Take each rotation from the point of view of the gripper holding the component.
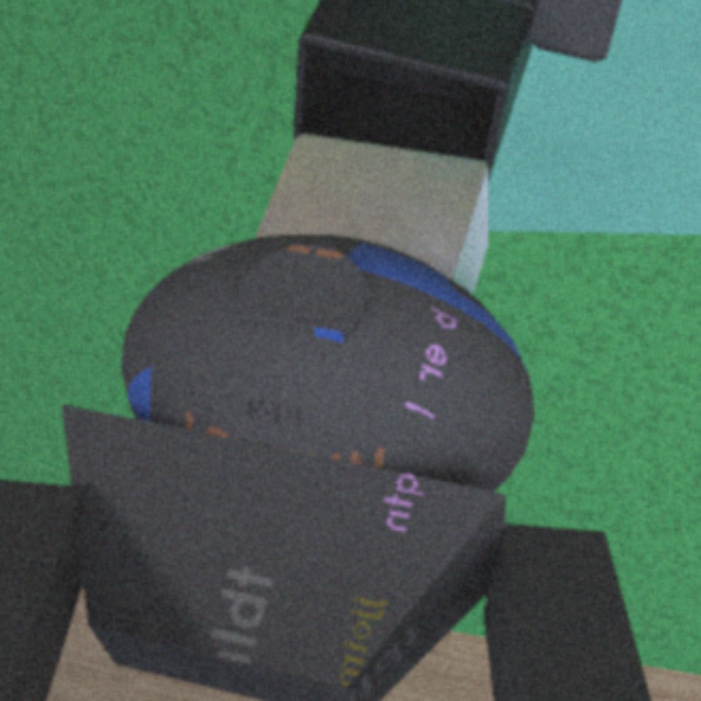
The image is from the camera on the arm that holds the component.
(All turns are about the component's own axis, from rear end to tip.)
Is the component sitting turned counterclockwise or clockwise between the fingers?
counterclockwise
